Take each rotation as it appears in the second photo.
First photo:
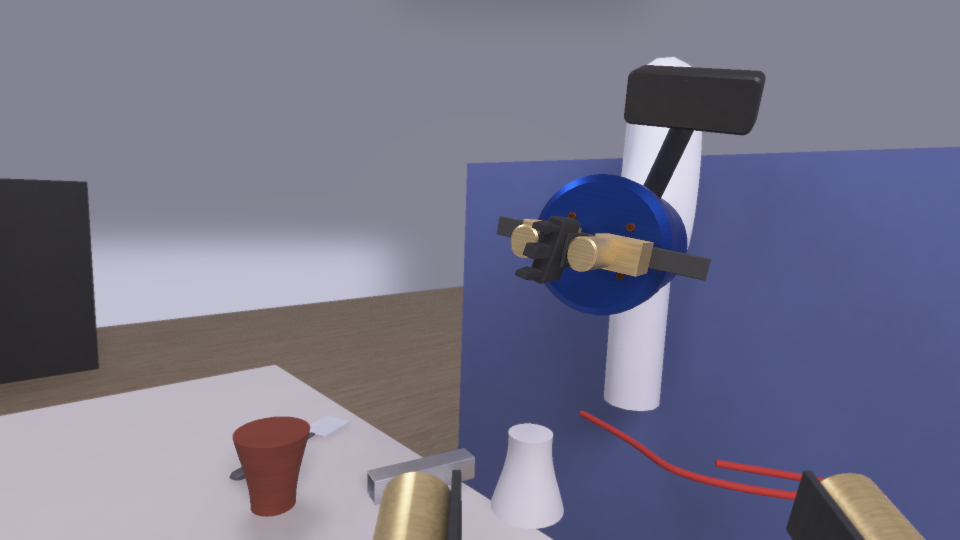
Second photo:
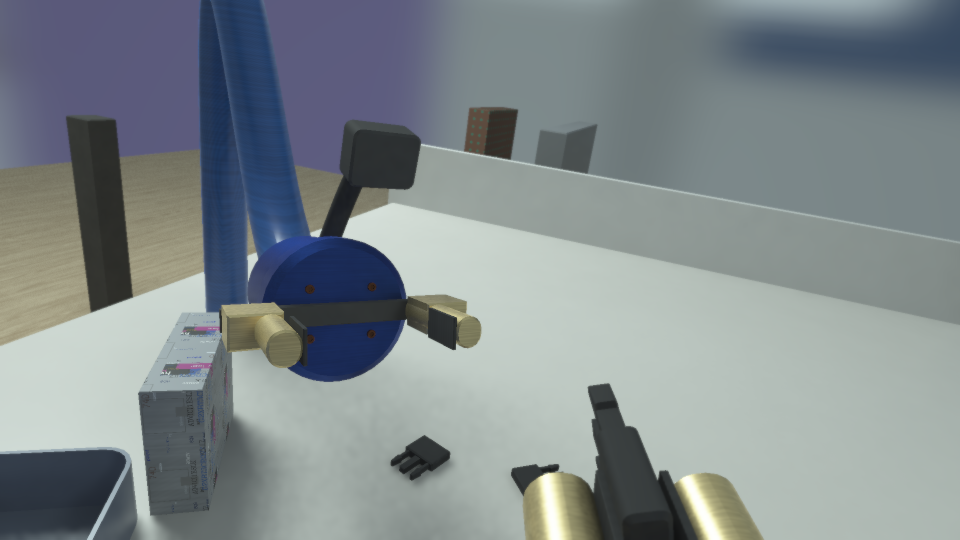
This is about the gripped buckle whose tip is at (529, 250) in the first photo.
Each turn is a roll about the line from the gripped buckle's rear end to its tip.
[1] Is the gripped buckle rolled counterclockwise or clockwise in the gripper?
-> counterclockwise
